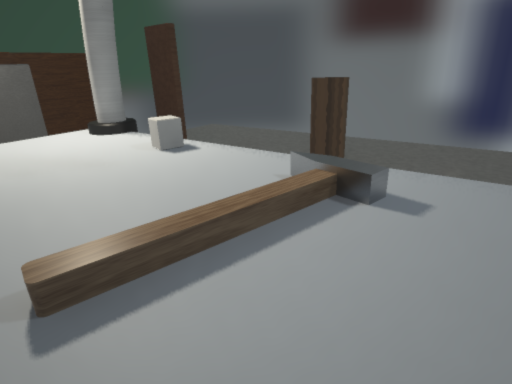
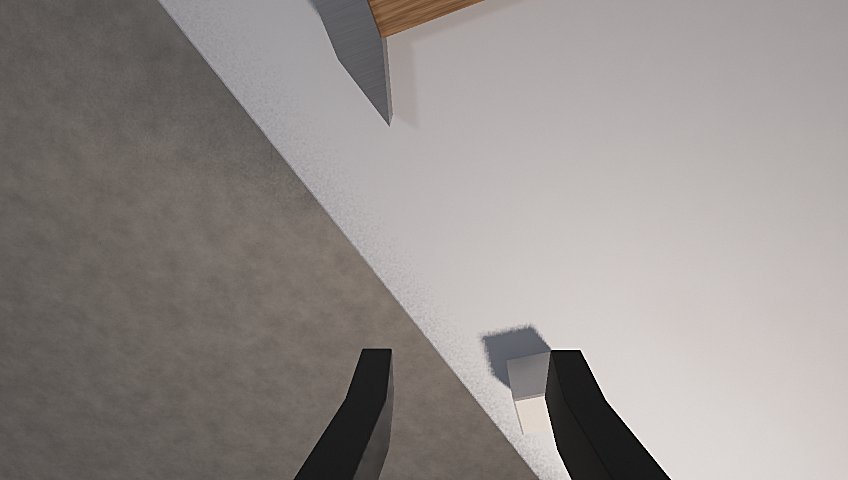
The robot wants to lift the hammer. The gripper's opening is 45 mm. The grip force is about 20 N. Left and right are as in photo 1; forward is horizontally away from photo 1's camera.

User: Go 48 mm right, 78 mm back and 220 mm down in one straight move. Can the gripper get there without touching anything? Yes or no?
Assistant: No
